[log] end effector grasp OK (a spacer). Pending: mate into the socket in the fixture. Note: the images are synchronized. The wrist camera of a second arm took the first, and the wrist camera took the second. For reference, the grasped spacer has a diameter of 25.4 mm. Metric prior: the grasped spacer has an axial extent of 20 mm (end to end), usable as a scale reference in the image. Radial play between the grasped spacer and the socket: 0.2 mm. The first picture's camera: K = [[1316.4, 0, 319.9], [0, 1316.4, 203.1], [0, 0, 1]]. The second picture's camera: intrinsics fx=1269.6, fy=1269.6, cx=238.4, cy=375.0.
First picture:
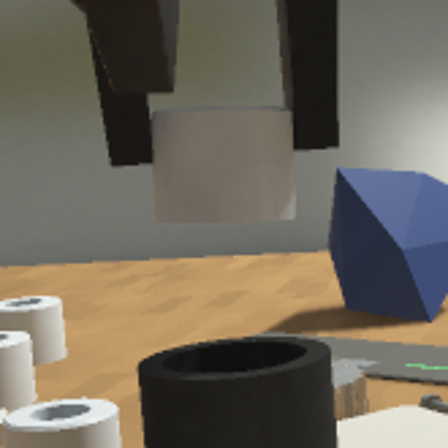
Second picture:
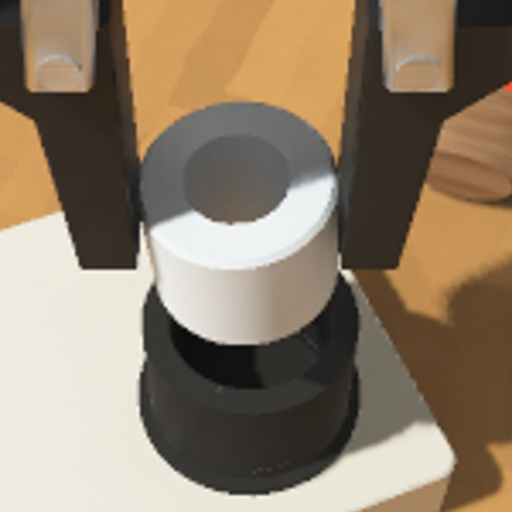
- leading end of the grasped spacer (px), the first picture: (224, 220)
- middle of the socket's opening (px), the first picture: (234, 356)
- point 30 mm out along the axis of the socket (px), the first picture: (219, 187)
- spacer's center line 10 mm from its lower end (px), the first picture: (222, 164)
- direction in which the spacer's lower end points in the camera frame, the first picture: [0.02, 1.00, 0.02]
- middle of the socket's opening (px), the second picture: (250, 318)
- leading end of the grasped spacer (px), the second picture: (246, 264)
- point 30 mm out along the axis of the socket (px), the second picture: (252, 197)
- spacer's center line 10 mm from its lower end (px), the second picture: (241, 223)
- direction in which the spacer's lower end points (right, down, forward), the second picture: [0.07, 0.45, 0.89]
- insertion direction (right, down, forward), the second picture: [0.00, 0.51, 0.86]
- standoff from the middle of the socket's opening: 23.6 mm
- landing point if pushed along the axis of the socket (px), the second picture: (245, 354)
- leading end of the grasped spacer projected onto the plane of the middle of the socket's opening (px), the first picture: (235, 349)
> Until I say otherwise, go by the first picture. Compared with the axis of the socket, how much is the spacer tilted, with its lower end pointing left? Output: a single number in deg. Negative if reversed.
+4
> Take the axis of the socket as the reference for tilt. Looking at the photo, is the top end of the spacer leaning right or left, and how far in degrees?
Right, 4°
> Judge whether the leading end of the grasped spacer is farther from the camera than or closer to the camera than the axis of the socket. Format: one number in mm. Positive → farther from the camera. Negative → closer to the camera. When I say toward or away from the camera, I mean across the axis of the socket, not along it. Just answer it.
+6.6
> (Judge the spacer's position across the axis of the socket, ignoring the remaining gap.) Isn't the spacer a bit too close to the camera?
No
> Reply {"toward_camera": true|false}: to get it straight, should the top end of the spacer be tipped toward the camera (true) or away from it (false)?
{"toward_camera": true}
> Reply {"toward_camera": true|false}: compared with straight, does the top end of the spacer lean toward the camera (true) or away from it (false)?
{"toward_camera": false}
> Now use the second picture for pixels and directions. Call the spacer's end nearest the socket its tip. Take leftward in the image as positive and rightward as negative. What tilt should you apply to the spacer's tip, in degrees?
4°
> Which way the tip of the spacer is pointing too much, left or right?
It points too much to the right.
